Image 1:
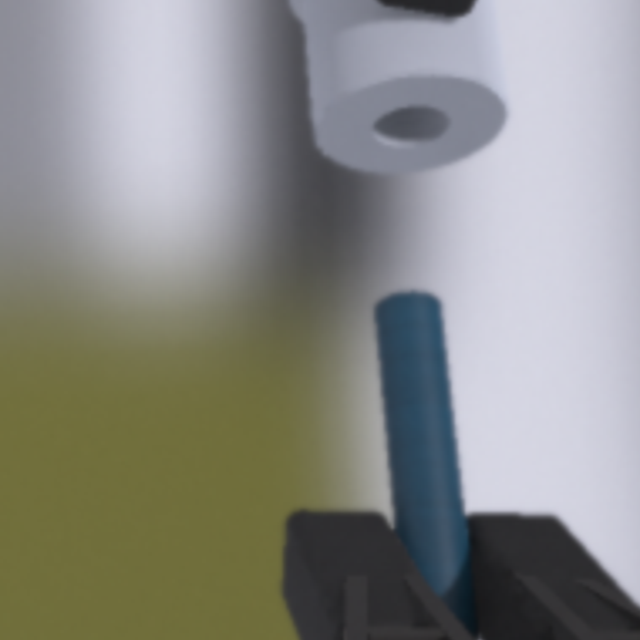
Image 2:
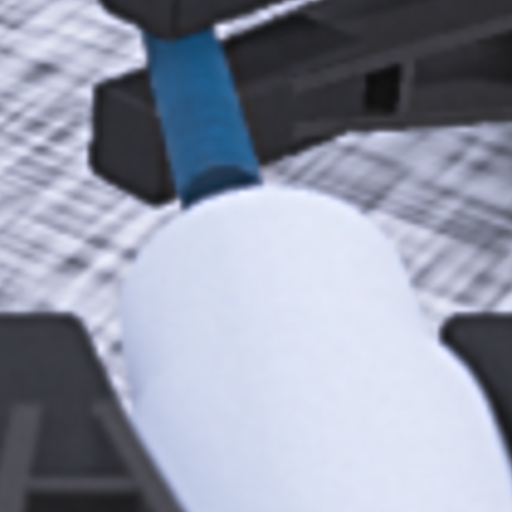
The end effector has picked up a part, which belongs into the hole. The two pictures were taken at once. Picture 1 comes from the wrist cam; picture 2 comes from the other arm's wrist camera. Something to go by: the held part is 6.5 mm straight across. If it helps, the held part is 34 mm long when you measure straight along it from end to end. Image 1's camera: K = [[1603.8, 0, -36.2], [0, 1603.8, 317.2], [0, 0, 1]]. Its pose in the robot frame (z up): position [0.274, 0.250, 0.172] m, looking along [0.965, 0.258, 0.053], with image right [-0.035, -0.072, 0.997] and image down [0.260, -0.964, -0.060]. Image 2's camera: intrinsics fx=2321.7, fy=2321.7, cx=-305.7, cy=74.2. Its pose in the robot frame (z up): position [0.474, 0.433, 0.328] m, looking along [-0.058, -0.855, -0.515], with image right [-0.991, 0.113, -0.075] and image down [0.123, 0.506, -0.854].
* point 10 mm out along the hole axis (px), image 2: (242, 240)
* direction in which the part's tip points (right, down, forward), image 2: [-0.08, 0.43, -0.90]

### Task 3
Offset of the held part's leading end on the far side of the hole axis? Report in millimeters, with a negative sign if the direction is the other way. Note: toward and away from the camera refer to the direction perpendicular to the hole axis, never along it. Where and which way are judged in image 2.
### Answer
+2.2
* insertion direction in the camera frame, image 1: [0.03, -0.90, 0.43]
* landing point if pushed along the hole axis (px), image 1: (389, 126)
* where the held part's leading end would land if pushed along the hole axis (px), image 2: (260, 339)
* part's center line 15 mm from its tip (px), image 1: (421, 446)
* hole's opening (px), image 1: (410, 126)
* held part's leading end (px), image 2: (222, 198)
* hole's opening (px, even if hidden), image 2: (262, 311)
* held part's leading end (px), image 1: (407, 303)
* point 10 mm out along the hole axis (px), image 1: (420, 210)

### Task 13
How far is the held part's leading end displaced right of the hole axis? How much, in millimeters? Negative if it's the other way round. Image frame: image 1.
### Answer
-2.2
